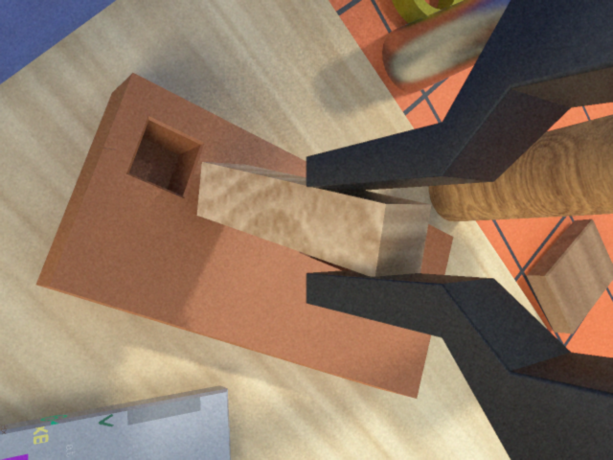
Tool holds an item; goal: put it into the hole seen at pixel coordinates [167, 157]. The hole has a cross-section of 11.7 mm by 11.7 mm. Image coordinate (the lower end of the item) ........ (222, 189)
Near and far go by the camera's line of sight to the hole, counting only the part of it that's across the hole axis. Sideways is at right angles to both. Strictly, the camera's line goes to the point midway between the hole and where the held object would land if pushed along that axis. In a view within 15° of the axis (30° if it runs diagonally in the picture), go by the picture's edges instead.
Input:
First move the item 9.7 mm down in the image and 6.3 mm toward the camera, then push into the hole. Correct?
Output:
Not yet. That move goes the wrong way. Tilt the item's rear end 18° up in the image and 4° toward the camera, pivoting on its tip. Turn it 21° clockwise, as seen from its rear end. Move the item 9.7 mm up in the image and 6.3 mm toward the camera. Then guide it straight in.

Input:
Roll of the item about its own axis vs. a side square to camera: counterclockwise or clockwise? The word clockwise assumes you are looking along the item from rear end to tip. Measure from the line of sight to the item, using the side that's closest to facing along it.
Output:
counterclockwise
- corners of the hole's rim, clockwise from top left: (149, 119), (201, 144), (183, 195), (129, 172)
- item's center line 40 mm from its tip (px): (368, 230)
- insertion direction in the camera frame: [-0.53, 0.06, 0.84]
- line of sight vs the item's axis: 35°
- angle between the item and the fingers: 12°
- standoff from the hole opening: 5.4 mm
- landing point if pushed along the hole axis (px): (211, 192)
